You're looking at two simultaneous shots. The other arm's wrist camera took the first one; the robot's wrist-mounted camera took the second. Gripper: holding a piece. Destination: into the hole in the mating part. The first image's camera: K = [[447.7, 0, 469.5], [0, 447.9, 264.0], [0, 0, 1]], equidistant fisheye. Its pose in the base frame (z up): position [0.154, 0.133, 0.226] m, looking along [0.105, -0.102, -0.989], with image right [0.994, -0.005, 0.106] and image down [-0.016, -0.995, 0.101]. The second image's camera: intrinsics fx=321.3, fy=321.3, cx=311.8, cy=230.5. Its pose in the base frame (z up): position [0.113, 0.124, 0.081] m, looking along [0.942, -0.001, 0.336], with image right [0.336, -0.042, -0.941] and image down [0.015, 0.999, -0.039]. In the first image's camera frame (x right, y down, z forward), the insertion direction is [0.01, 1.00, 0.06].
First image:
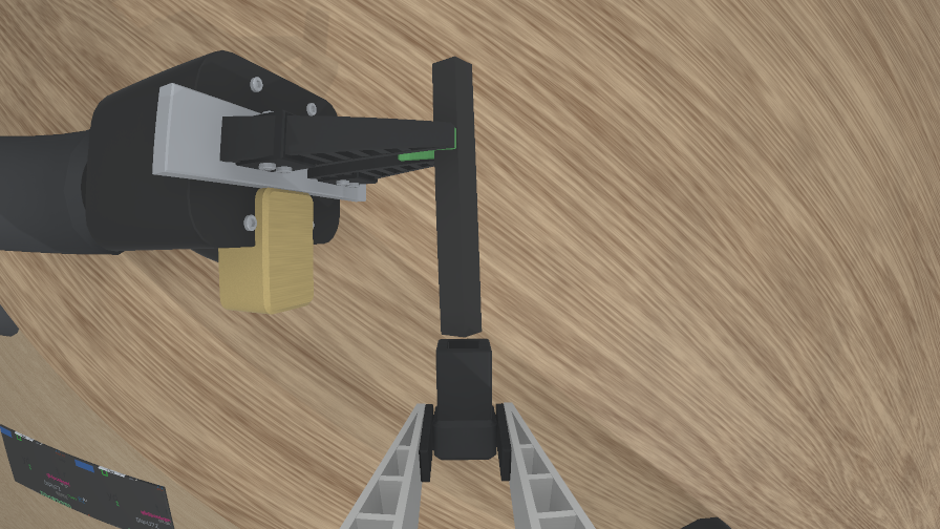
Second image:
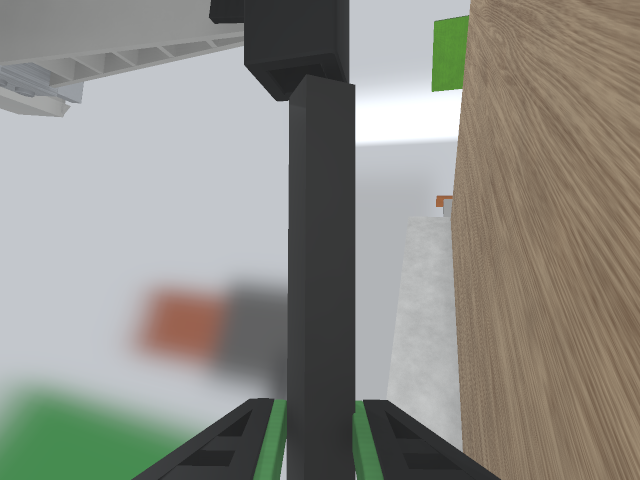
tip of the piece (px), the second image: (320, 91)
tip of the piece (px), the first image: (461, 333)
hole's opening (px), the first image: (463, 344)
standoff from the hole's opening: 2.5 mm
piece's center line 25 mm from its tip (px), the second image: (320, 236)
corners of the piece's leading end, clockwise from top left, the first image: (441, 334), (458, 329), (481, 331), (464, 337)
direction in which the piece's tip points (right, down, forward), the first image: [0.04, 1.00, 0.06]
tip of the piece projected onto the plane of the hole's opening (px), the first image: (461, 341)
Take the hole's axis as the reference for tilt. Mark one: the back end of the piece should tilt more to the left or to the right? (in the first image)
right
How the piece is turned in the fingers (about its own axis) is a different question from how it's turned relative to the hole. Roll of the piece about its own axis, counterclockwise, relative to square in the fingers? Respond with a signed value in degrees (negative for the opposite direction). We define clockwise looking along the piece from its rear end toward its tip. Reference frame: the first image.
-23.1
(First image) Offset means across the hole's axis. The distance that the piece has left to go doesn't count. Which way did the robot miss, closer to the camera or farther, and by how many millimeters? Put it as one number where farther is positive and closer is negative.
+3.7 mm
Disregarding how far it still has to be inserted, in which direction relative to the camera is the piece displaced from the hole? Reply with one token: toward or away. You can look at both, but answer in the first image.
away
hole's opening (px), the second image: (301, 80)
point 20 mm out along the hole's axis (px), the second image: (300, 194)
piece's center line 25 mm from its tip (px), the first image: (458, 247)
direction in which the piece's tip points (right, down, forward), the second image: [0.00, -1.00, 0.04]
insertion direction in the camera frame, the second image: [0.00, -1.00, 0.02]
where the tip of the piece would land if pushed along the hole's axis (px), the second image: (320, 76)
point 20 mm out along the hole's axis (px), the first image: (462, 274)
